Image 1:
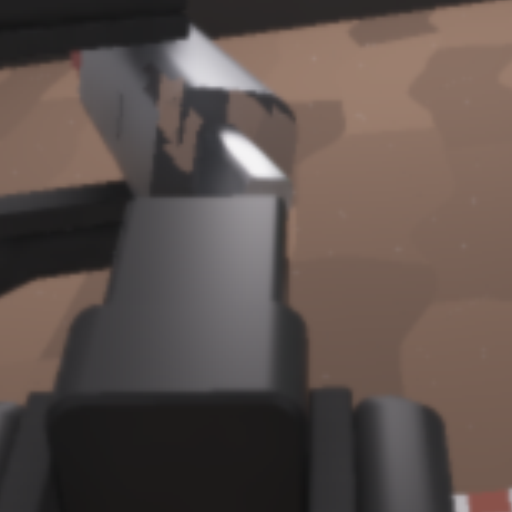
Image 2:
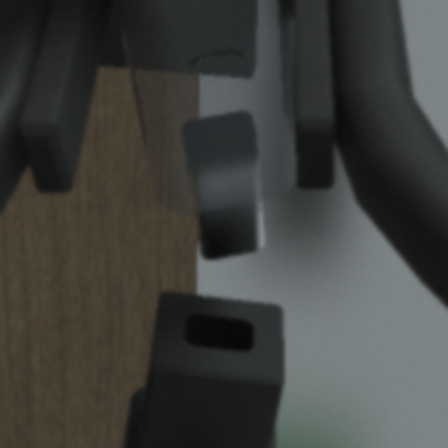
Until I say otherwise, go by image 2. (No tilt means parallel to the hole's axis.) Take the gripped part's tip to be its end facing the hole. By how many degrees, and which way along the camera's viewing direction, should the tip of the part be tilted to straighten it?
18° toward the camera
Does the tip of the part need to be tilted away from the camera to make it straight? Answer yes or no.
no
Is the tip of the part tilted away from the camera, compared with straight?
Yes
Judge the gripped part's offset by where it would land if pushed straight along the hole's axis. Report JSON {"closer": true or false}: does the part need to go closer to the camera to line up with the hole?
{"closer": true}
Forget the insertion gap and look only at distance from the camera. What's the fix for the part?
Move it toward the camera.
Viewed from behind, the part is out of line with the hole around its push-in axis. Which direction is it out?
Counterclockwise
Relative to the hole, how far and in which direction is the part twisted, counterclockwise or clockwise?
It's twisted 12° counterclockwise.
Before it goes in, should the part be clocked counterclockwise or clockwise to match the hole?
clockwise
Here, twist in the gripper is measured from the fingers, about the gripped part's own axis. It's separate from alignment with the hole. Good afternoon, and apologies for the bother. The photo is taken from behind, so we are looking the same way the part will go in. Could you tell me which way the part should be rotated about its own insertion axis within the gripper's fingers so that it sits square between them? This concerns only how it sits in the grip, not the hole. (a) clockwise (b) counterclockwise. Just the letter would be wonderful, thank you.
a
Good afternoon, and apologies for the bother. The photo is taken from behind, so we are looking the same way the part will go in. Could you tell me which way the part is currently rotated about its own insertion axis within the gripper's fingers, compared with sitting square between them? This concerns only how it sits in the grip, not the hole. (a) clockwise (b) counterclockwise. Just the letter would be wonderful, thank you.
b
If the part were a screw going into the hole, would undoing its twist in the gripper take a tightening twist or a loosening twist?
It would take a tightening twist of 12 degrees.
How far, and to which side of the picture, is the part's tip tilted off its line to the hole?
9° to the right
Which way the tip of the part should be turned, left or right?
It should be turned to the left.
